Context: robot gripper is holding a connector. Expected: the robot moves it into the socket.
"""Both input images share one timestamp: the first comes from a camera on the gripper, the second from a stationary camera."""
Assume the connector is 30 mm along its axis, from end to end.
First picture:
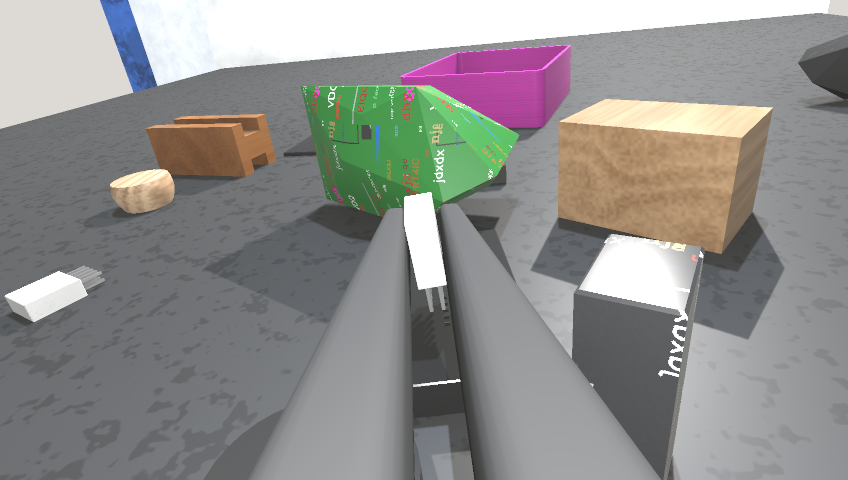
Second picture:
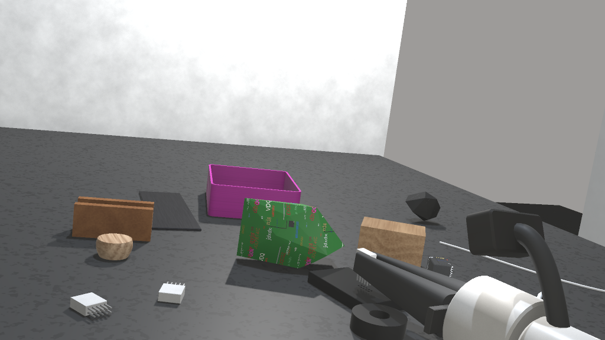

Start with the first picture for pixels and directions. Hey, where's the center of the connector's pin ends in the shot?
(436, 296)
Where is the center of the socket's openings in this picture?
(451, 309)
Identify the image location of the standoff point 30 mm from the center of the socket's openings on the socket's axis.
(441, 221)
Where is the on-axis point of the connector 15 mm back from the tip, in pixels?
(427, 253)
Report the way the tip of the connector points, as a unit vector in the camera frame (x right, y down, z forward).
[0.17, 0.88, 0.44]
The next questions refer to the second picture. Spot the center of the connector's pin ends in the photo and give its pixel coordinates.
(363, 282)
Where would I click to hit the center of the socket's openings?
(364, 288)
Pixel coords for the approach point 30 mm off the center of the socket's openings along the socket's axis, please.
(369, 256)
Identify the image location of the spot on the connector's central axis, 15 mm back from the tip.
(365, 267)
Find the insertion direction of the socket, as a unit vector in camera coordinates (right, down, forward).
[-0.13, 0.98, 0.17]
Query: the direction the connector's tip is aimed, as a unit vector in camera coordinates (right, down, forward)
[-0.07, 0.98, 0.21]
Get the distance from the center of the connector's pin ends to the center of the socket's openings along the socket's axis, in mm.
6.3
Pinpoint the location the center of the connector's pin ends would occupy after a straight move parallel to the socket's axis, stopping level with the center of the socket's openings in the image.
(362, 289)
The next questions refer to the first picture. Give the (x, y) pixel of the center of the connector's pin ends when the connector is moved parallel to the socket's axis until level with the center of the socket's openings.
(438, 313)
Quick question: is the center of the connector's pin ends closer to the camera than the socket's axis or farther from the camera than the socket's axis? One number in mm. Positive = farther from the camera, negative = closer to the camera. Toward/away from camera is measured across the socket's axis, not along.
-1.4
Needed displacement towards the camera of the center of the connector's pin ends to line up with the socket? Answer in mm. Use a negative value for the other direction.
-1.4
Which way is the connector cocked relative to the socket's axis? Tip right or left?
Right
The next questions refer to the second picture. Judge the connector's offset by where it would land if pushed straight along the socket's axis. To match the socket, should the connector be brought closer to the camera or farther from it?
Farther
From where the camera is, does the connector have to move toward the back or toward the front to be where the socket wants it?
back
